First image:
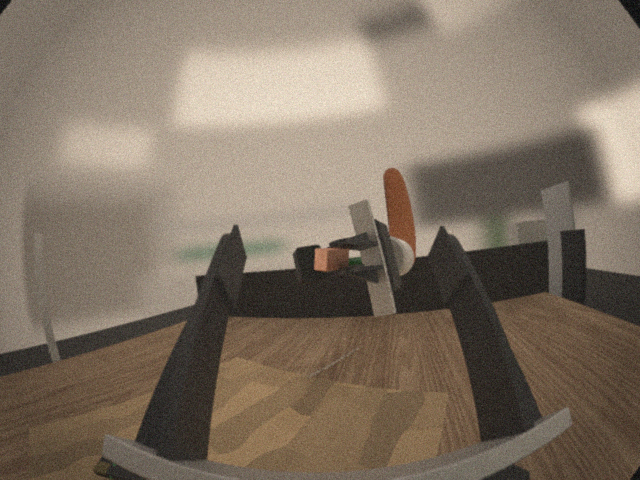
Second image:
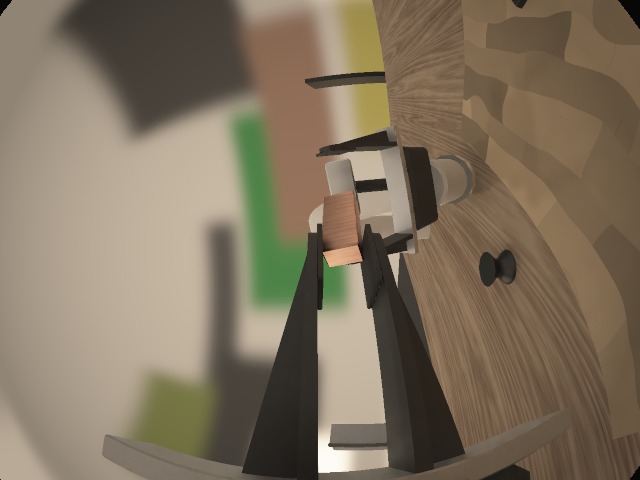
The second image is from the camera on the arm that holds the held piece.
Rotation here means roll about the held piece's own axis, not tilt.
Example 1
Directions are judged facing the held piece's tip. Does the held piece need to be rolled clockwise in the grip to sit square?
No
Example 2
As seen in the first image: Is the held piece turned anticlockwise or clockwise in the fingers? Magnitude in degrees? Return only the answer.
Clockwise, 20°
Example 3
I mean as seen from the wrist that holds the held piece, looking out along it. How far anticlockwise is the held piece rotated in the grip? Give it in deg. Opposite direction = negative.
20
